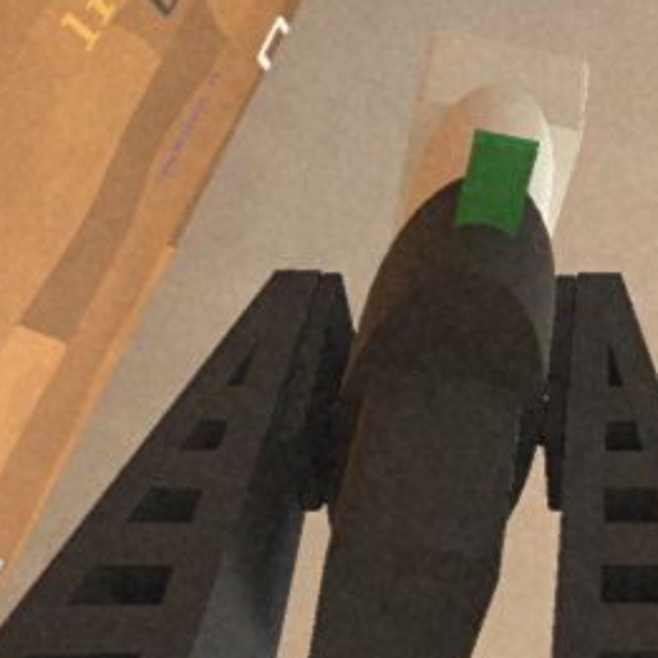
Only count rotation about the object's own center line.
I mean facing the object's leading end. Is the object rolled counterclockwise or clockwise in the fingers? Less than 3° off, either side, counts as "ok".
counterclockwise
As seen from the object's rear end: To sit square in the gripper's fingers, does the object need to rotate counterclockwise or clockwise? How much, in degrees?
counterclockwise, 13°
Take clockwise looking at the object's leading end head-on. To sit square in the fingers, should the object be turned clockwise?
yes
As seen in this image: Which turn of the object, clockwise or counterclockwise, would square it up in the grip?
counterclockwise
